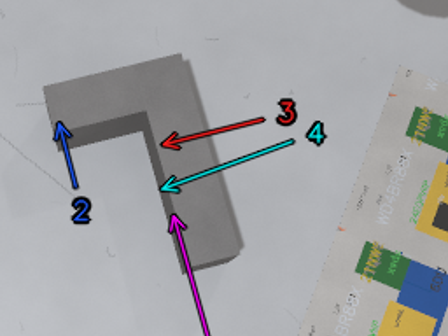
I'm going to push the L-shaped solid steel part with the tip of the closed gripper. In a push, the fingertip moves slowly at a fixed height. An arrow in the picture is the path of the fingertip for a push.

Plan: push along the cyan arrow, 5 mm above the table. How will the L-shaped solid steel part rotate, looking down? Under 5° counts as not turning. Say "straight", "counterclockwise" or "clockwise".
clockwise
